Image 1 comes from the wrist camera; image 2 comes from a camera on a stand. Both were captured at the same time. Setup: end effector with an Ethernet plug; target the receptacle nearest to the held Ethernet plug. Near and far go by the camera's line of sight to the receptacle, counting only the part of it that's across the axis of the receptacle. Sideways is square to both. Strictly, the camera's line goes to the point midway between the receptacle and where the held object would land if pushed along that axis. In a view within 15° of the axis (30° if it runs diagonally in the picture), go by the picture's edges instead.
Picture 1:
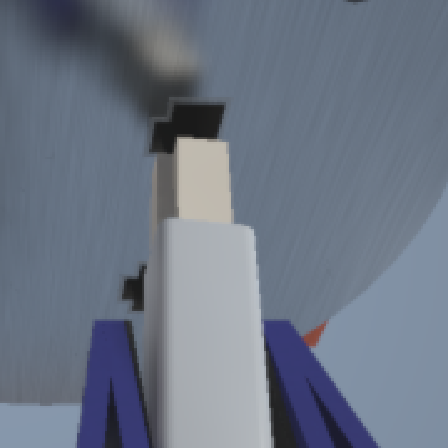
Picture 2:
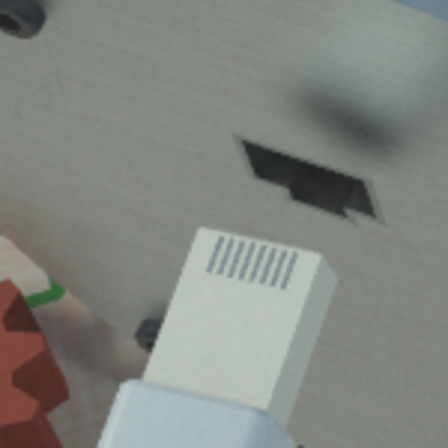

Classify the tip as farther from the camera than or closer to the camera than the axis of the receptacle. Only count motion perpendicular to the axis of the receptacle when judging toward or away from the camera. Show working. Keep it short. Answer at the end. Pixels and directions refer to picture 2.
Picture 2: tip at [269, 250], receptacle at [309, 178]
Picture 1: tip at [193, 167], receptacle at [192, 137]
Let g be the gap along the axis, d the offset away from picture 2's camera, and s the offset to the right in picture 2
s ≈ 0.0 mm
In picture 2 it looks 7.2 mm out along the axis: 0.93 g + 0.35 d = 7.2
In picture 1 it looks 4.1 mm out along the axis: 0.66 g - 0.53 d + 0.54 s = 4.1
Solving: g = 7.3 mm, d = 1.3 mm
So: farther

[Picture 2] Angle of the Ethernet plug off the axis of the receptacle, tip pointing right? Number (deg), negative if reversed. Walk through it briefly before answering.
Tip at [269, 250]
10 mm back along its center line: [231, 356]
If it were straight, that would be at [216, 347]
The difference has a component of 17.7 px right
At about 11.41 px/mm, that's 17.7 / 11.41 = 1.6 mm
Its rear end leans asin(1.6 / 10) = 9° that way, so its tip points left
So: -9

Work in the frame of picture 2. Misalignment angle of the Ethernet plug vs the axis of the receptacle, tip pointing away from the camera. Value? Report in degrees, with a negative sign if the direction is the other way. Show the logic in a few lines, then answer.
If it were straight, the Ethernet plug would be seen about 70° from end-on
It's seen about 76° from end-on
Its rear end leans 76 - 70 = 6° farther from the camera, so its tip points closer to the camera
So: -6
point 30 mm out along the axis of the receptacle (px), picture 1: [237, 294]
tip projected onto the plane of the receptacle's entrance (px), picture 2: [307, 183]
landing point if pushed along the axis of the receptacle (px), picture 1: [184, 135]

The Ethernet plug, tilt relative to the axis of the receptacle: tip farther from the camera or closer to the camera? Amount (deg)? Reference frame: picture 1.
3° closer

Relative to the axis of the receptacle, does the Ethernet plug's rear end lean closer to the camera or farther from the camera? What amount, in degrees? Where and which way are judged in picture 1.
3° farther
